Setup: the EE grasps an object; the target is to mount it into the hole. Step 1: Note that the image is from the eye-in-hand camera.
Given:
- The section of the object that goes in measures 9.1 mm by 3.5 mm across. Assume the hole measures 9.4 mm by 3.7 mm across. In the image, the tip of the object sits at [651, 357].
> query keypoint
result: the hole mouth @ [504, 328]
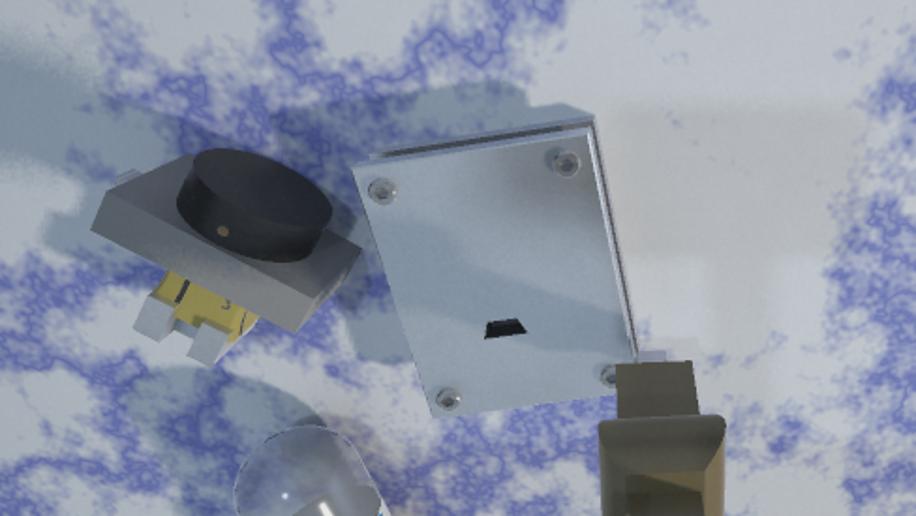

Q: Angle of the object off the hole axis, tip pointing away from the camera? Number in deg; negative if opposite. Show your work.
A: If it were straight, the object would be seen about 32° from end-on
It's seen about 29° from end-on
Its back end leans 32 - 29 = 3° nearer to the camera, so its tip points further from the camera
Final answer: 3

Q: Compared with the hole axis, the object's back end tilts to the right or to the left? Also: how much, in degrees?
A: right, 3°

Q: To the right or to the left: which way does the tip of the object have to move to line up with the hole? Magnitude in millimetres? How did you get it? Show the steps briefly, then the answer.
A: Tip at [651, 357], hole at [504, 328]
Gap along the axis ≈ 0.4 mm
Pushed straight in, it lands at [651, 356]
Its miss has a component of 150.4 px to the right
Scale that way ≈ 4.5 px/mm
Offset = 150.4 / 4.5 = 33.4 mm
Final answer: left, 33.4 mm

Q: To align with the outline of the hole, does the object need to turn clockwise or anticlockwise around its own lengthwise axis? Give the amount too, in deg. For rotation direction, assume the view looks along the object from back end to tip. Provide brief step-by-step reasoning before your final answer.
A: Across its tip, its midline runs from [632, 357] to [671, 356]
Matched to the hole, that would run from [632, 360] to [671, 353]
So it's rolled about 8° clockwise
Final answer: anticlockwise, 8°
